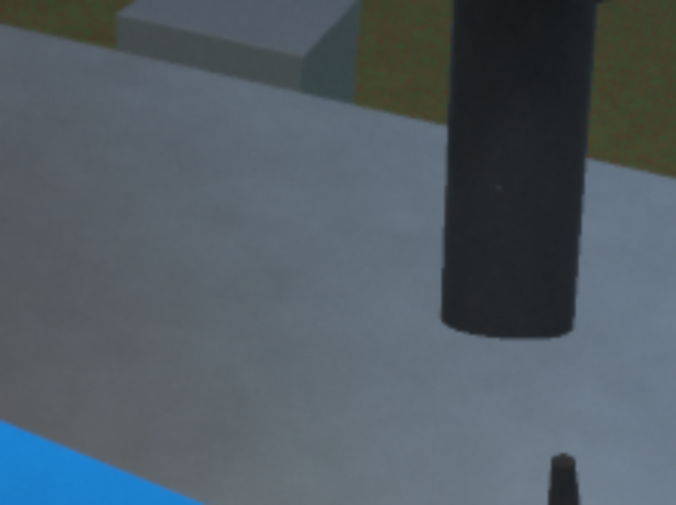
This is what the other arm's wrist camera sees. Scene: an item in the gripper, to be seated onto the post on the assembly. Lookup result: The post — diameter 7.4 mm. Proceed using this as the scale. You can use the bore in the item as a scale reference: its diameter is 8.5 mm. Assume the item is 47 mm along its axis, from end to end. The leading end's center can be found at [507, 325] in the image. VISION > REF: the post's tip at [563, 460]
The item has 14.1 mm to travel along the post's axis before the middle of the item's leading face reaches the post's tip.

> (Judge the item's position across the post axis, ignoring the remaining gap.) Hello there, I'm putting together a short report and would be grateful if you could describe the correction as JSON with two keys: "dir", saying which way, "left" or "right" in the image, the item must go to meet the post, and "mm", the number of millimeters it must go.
{"dir": "right", "mm": 4.6}
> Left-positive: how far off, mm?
4.6 mm
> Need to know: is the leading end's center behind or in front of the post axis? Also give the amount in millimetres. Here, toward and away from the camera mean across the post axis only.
behind, 0.9 mm
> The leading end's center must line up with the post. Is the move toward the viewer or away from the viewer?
toward
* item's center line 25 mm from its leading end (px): [524, 16]
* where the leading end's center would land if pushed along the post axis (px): [514, 456]
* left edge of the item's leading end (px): [440, 321]
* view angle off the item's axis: 79°
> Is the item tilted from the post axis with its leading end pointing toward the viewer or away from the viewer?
toward
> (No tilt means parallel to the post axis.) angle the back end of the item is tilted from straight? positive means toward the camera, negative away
-19°
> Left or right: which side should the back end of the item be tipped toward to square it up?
Left
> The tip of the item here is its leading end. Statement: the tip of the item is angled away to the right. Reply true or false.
false
